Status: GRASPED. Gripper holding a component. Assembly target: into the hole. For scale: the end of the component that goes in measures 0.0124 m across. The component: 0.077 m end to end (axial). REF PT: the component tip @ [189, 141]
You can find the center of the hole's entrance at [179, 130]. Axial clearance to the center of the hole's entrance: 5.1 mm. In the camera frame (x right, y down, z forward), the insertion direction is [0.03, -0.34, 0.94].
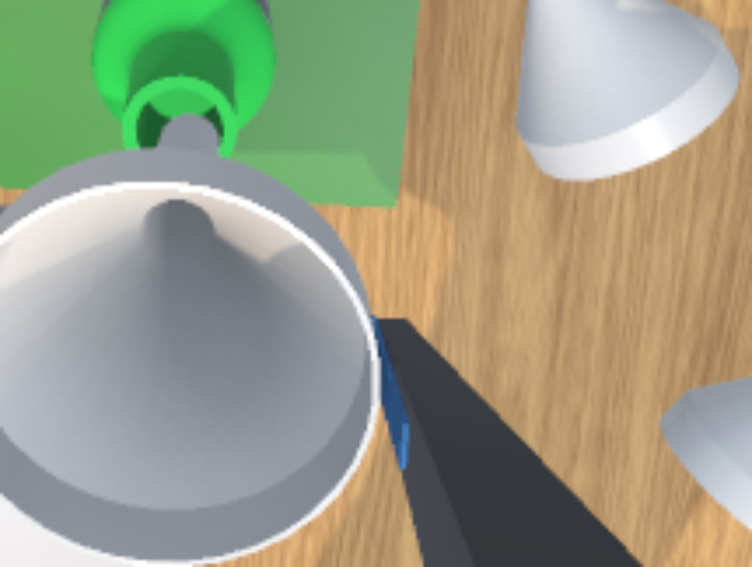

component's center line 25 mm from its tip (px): [181, 200]
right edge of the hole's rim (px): [223, 132]
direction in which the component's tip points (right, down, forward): [0.07, -0.33, 0.94]
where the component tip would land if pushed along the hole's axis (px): [189, 130]
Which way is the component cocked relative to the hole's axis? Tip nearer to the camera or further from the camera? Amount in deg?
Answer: 0°
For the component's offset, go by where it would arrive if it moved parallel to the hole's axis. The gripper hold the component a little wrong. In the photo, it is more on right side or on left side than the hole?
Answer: Right side
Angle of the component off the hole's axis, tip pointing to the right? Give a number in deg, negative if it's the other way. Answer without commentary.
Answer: 2
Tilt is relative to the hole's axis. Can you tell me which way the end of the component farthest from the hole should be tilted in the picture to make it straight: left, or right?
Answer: Right
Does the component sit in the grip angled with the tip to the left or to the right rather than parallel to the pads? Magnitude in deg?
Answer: 4° right
